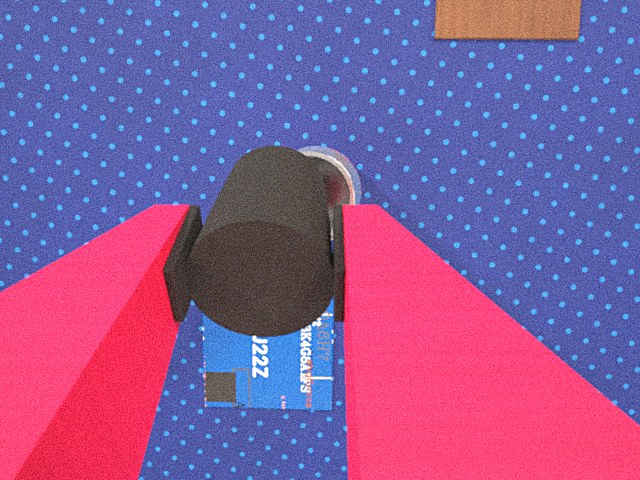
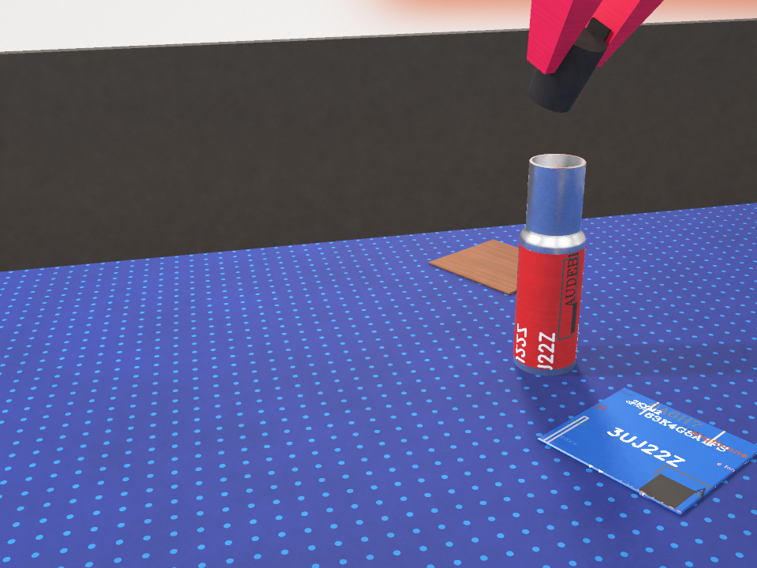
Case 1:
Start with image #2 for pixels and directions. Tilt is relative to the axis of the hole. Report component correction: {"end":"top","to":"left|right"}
{"end":"top","to":"left"}
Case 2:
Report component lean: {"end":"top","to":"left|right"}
{"end":"top","to":"right"}
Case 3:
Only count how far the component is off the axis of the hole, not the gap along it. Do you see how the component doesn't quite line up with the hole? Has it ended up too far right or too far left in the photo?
It's ended up too far left.
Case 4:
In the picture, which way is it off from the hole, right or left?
left
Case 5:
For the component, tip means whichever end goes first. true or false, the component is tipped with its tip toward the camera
false
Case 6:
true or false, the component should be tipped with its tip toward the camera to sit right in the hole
true
